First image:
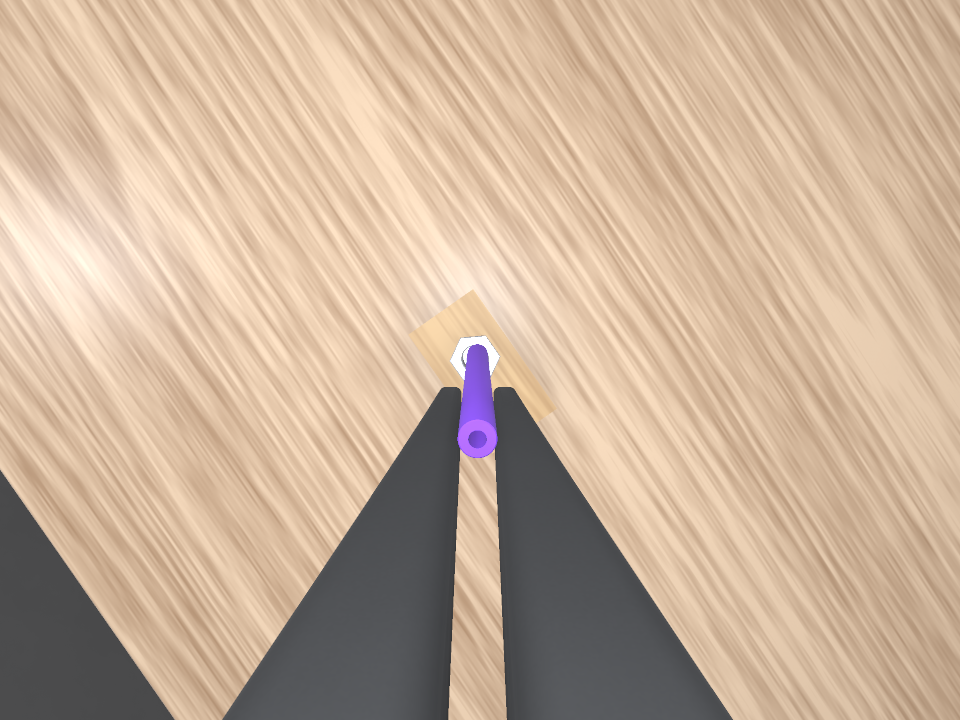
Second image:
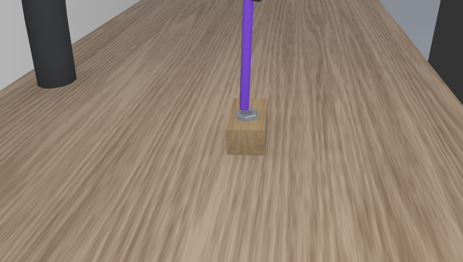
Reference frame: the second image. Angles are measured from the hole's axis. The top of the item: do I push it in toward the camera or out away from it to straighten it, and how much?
In toward the camera, 4 degrees
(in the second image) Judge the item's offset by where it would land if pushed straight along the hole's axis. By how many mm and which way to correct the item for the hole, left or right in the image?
2 mm right
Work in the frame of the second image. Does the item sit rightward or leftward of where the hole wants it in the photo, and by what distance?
Leftward, 2 mm
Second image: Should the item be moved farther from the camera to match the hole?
Yes
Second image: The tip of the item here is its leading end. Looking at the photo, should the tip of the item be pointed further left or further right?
It should be pointed further right.
